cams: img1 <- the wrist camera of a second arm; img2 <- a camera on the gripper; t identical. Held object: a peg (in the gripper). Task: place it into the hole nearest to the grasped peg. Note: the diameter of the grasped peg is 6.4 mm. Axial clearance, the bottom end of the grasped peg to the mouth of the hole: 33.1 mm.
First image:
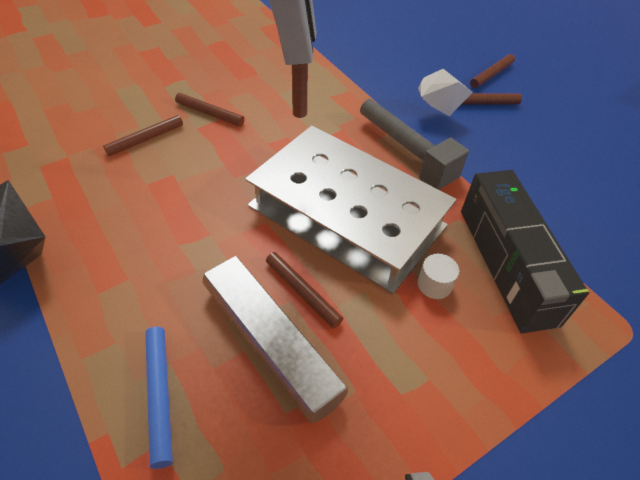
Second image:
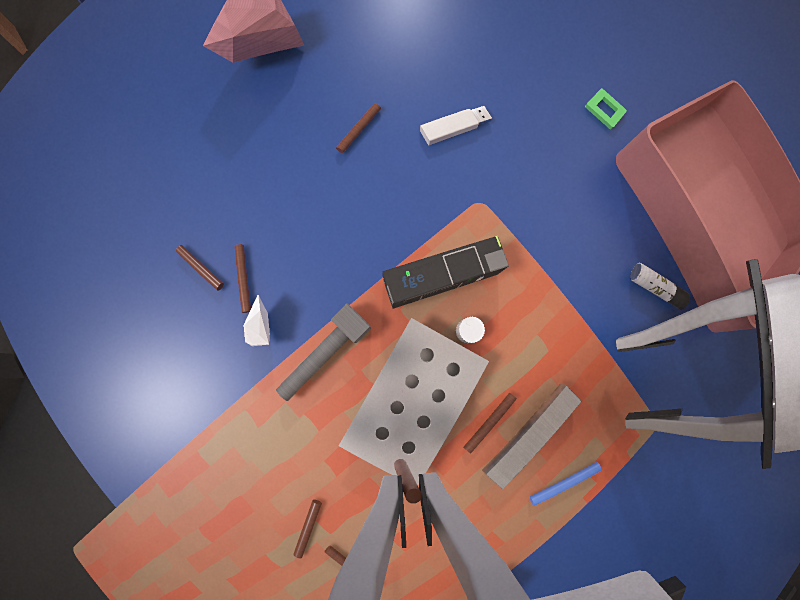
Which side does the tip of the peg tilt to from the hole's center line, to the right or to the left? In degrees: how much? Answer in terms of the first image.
1° right
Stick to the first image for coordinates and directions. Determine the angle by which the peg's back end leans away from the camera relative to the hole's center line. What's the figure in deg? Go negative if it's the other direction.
-5
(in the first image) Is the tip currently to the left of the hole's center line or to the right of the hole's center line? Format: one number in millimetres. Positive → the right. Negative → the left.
0.1
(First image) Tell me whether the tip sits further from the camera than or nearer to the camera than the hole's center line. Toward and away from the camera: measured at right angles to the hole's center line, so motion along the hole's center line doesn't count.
Further
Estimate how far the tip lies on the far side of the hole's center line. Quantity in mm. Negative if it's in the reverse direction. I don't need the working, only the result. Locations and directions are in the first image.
5.5
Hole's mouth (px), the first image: (298, 177)
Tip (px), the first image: (299, 112)
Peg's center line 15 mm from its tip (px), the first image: (299, 84)
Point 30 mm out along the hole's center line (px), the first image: (299, 126)
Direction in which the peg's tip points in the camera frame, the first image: [-0.03, 0.56, 0.83]
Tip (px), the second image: (400, 465)
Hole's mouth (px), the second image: (408, 447)
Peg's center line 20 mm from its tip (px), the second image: (405, 477)
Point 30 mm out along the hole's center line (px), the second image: (411, 461)
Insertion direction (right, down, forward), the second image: [-0.02, 0.13, 0.99]
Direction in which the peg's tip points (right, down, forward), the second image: [-0.11, 0.13, 0.99]
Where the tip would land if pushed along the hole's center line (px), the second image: (399, 449)
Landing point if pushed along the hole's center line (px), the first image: (298, 169)
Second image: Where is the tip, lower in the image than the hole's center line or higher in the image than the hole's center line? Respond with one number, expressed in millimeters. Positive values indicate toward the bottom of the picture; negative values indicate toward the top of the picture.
0.7
